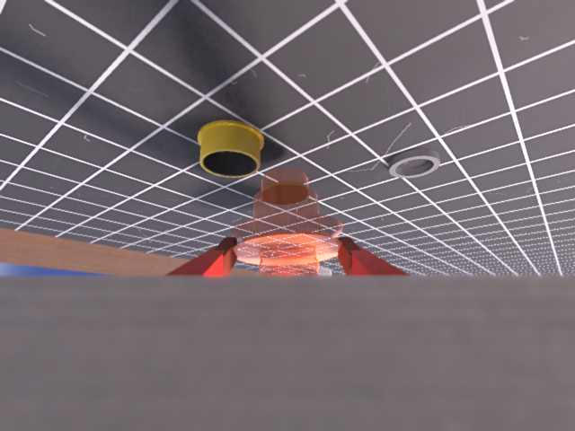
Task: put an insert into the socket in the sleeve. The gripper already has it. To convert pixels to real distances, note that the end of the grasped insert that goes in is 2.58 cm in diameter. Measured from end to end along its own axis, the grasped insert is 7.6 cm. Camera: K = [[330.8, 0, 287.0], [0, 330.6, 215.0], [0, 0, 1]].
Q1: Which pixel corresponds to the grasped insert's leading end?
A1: (284, 179)
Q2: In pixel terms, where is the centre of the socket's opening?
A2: (230, 164)
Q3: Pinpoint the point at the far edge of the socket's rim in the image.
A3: (231, 175)
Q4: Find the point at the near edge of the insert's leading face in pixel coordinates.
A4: (286, 168)
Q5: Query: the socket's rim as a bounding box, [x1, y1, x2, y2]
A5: [204, 151, 255, 175]
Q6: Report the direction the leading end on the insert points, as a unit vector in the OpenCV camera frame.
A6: [-0.05, -0.93, 0.37]
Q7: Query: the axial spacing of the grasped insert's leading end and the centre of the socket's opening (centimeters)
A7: 0.16 cm
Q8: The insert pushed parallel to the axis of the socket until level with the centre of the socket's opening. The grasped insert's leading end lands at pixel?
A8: (284, 176)
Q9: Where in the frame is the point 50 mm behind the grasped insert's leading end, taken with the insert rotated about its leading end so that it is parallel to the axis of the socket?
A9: (285, 268)
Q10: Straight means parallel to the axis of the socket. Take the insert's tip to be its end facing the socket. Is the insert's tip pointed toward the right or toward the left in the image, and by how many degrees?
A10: Toward the left, 1.6°
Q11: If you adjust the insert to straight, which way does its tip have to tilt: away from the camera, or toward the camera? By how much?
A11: Toward the camera, 2.6 degrees
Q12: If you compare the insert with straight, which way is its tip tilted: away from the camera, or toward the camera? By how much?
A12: Away from the camera, 2.6 degrees
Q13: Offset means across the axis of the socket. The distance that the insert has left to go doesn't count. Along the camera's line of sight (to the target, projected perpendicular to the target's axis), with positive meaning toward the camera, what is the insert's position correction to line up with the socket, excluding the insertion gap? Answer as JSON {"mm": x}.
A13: {"mm": 12.3}
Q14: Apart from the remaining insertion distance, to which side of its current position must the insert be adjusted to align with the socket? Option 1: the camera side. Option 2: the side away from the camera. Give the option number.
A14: 1
